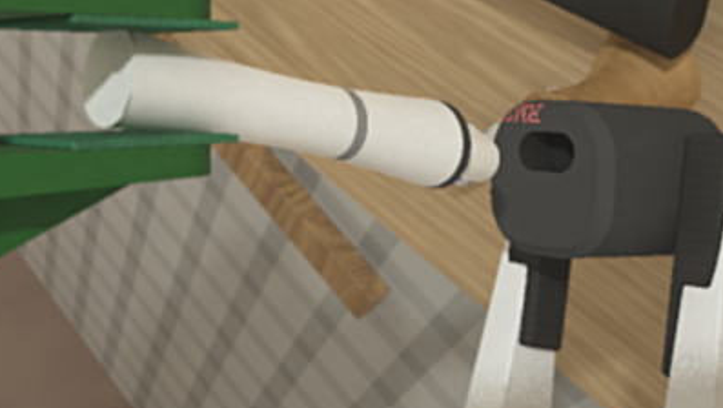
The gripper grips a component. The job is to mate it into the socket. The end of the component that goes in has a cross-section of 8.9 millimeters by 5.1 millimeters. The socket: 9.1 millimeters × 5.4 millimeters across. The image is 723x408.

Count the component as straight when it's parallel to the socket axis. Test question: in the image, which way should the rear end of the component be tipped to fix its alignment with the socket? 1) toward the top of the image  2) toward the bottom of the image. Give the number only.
2
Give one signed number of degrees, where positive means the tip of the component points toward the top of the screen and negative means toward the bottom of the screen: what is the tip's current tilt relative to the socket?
-7
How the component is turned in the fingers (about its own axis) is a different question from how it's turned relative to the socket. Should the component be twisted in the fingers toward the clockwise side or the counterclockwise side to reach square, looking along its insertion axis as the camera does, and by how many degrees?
the counterclockwise side, 29 degrees
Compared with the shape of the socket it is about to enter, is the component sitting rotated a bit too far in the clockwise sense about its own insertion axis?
Yes
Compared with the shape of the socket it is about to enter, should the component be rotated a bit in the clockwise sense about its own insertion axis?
No
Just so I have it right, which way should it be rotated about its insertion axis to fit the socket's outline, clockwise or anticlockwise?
Anticlockwise
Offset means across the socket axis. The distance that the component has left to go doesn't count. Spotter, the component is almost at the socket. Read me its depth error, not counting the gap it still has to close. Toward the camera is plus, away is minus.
+4.5 mm
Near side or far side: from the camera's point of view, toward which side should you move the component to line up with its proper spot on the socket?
Far side
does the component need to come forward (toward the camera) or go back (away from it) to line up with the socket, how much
back, 4.5 mm
